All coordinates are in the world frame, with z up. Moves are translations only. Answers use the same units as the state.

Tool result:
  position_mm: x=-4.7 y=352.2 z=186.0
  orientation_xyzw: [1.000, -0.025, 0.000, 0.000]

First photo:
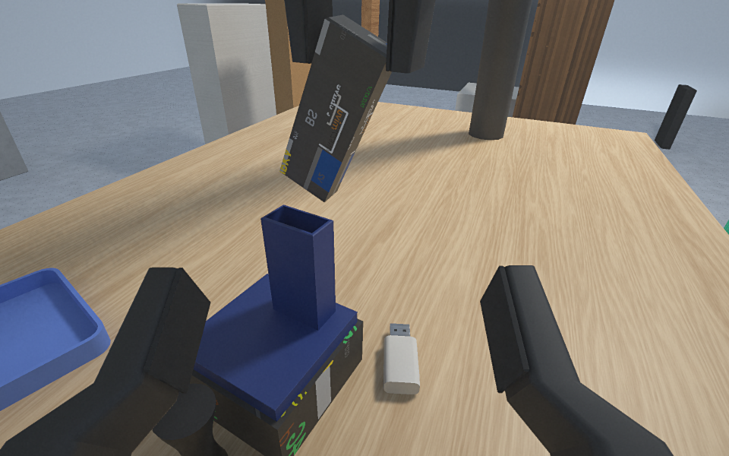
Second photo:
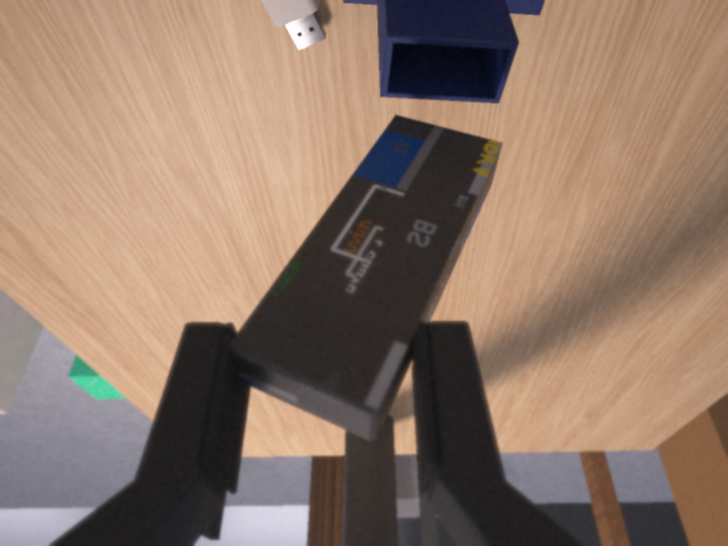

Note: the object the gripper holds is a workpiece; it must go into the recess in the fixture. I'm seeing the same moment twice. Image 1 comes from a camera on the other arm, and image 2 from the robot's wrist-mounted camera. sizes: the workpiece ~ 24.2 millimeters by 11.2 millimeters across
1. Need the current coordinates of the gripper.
x=-4.7 y=352.2 z=186.0
